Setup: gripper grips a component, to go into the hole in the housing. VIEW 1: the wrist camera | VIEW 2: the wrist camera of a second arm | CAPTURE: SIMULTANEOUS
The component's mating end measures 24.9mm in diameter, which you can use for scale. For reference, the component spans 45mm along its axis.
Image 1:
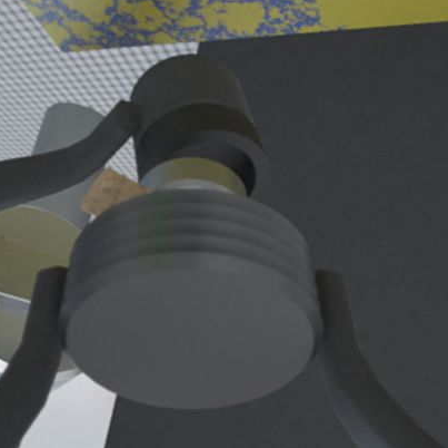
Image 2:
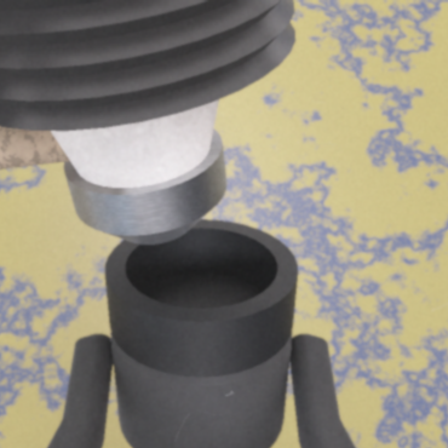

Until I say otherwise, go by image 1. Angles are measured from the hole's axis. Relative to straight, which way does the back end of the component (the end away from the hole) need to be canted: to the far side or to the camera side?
Far side
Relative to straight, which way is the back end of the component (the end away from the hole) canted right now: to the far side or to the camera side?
Camera side
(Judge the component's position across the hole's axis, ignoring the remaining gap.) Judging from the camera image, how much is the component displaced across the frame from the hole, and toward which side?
3.1 mm toward the left
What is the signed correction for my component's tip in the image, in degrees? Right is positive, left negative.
-9°
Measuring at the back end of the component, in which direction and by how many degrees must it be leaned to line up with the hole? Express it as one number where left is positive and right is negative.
-9°
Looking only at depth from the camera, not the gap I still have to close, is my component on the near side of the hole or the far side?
It's on the near side.
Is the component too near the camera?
Yes
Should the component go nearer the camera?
No
